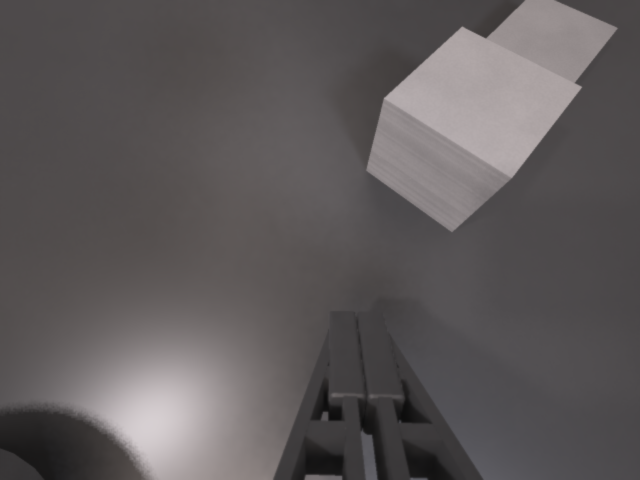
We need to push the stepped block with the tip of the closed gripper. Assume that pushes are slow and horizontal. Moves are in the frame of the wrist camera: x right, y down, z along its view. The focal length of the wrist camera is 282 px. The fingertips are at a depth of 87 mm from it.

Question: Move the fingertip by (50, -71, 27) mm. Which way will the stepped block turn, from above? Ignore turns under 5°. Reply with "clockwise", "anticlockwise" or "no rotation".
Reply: no rotation
